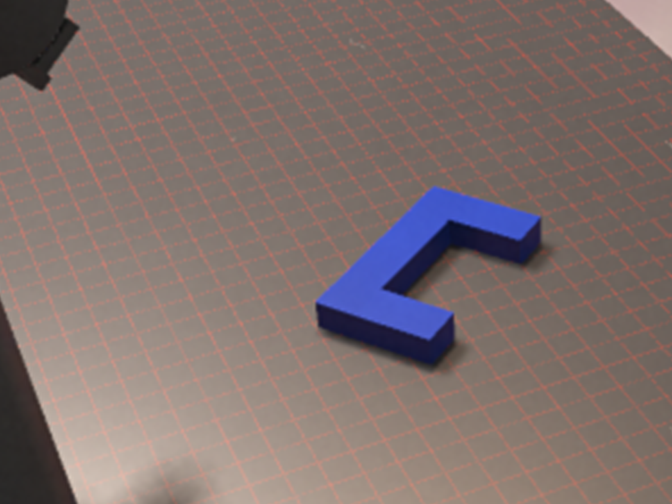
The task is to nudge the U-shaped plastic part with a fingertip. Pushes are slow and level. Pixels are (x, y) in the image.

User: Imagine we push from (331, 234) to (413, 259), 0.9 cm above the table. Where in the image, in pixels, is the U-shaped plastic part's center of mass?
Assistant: (420, 266)

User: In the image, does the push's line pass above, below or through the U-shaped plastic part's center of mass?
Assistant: Through it

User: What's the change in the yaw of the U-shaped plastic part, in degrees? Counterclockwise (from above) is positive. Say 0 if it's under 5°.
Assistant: 0
